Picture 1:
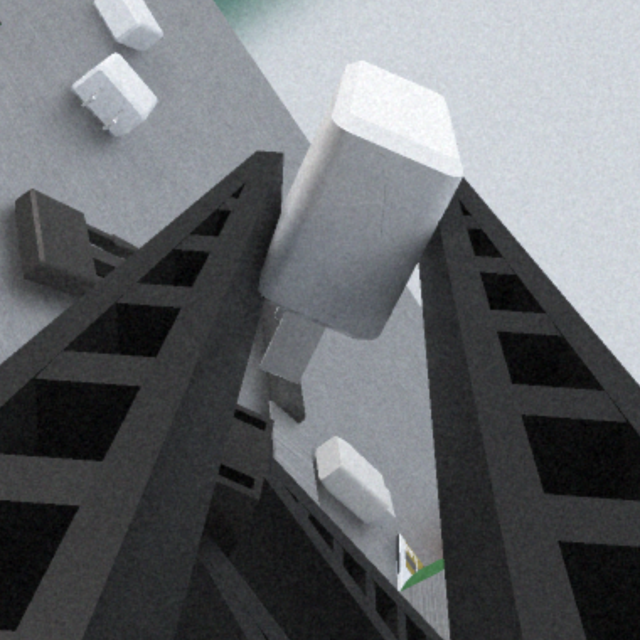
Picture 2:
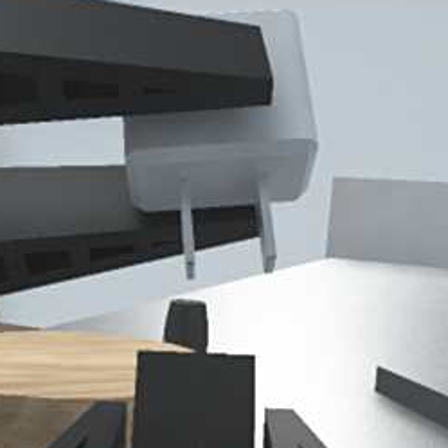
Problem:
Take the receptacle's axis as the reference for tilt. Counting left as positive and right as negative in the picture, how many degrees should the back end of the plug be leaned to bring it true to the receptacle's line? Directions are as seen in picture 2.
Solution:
-7°

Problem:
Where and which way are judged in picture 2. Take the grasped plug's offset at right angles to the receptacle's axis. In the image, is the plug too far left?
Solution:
No

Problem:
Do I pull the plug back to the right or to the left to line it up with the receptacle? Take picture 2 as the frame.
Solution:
left

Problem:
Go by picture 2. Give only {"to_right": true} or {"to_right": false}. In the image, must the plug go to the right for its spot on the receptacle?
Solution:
{"to_right": false}

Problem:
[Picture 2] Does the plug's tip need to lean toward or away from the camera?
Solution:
It needs to lean away from the camera.

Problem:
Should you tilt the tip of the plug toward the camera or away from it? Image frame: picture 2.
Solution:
away
